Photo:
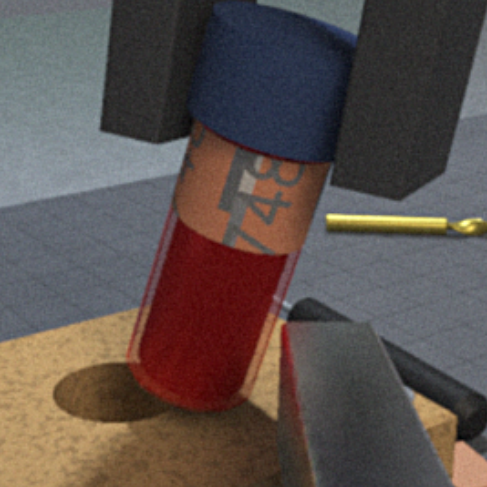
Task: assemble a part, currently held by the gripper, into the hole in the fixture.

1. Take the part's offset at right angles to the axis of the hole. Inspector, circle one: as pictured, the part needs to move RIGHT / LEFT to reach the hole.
Left
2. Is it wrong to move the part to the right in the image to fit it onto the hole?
Yes
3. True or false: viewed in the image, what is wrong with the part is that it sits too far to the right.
True
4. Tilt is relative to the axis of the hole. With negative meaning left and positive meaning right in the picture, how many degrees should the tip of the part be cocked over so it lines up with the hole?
15.8°
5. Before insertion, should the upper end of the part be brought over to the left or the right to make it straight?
left
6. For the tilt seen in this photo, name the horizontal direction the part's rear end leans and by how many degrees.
Right, 15.8°
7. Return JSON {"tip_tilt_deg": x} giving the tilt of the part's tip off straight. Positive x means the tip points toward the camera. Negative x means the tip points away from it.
{"tip_tilt_deg": -6.0}
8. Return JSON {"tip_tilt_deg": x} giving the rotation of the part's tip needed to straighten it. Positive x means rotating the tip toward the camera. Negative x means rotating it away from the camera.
{"tip_tilt_deg": 6.0}
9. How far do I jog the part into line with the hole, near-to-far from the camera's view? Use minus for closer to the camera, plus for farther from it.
+4.1 mm
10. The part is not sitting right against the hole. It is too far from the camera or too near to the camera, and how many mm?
Too near to the camera, by 4.1 mm.
